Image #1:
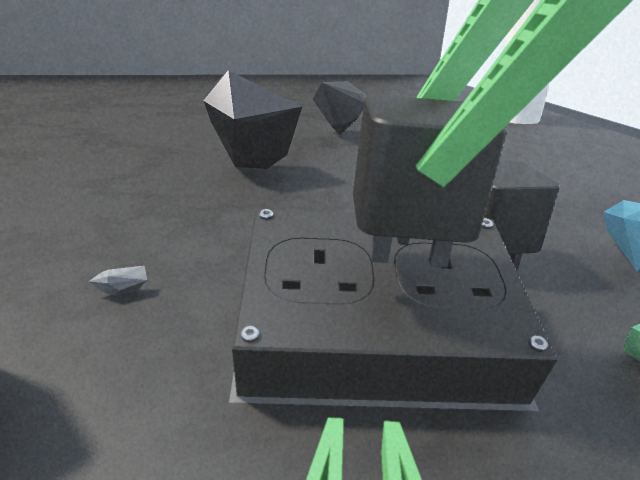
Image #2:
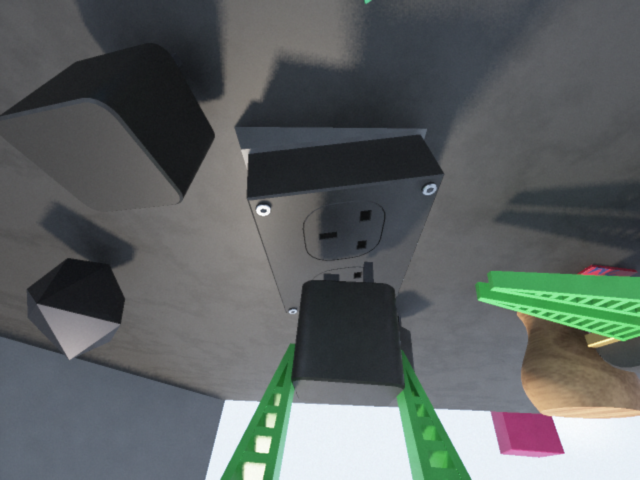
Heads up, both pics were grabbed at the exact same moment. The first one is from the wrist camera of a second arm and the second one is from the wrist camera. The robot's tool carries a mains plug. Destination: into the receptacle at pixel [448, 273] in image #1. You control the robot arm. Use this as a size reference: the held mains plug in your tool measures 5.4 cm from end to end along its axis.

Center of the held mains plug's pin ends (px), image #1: [404, 249]
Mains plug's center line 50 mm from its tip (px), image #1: [428, 122]
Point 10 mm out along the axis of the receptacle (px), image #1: [454, 255]
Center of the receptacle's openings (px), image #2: [343, 234]
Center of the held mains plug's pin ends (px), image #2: [346, 276]
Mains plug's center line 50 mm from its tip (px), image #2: [345, 383]
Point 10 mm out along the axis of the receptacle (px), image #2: [347, 251]
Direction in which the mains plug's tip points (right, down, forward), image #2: [0.07, -0.78, 0.62]
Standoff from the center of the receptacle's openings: 11.5 mm
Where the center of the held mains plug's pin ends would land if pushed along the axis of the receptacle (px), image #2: [342, 257]
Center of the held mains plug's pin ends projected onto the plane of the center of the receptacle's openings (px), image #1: [399, 271]
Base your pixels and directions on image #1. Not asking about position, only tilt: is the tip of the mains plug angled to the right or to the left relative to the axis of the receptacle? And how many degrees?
Right, 2°
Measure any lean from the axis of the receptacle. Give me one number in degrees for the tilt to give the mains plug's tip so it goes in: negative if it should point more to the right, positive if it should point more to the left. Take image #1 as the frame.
+2°
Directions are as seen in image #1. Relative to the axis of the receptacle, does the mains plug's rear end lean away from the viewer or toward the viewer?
Away
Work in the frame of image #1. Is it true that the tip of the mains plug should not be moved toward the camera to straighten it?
Yes
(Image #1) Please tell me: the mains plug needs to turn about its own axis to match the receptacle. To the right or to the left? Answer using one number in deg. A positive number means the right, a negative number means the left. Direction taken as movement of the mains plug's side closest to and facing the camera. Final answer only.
1
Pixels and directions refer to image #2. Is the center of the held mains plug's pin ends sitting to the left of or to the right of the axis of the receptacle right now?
Left
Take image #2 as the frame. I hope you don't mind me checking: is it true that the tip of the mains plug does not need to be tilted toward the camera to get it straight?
No
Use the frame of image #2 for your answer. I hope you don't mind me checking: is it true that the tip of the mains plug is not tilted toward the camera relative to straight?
Yes
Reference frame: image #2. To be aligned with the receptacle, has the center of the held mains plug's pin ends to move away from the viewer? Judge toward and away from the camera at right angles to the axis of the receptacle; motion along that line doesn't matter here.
No
